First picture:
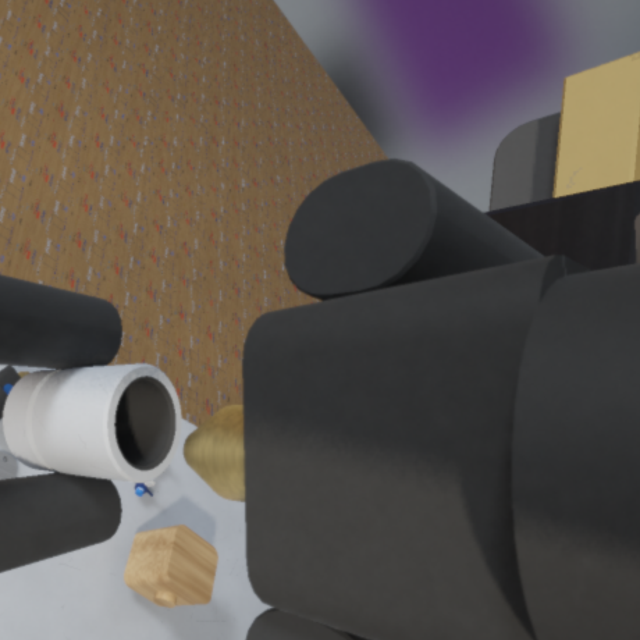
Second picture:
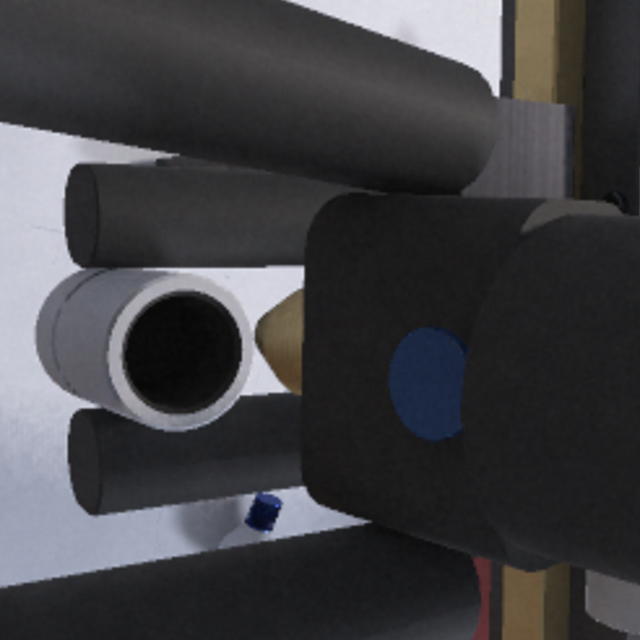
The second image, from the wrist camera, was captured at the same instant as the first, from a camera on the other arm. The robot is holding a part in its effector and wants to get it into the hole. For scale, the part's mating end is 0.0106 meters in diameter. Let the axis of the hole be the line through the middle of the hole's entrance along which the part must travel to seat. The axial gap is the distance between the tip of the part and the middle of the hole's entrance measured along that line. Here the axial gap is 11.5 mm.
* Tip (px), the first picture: [197, 450]
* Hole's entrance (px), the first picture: [147, 423]
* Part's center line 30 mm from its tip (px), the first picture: [475, 466]
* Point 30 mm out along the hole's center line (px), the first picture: [369, 430]
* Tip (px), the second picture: [272, 333]
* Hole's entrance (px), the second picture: [184, 352]
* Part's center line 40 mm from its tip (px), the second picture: [611, 390]
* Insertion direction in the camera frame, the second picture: [-0.65, -0.08, 0.75]
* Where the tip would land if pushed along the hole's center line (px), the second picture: [221, 324]
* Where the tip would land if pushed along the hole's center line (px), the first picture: [126, 445]
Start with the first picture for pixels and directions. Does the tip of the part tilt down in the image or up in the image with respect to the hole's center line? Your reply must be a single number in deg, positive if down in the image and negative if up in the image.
1
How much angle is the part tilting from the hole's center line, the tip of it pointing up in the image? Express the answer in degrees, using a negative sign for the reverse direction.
-1
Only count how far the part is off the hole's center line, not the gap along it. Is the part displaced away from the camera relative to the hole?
No
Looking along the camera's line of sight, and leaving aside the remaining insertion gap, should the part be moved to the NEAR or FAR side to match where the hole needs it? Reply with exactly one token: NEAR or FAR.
FAR
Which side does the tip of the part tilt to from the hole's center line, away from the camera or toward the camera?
Away
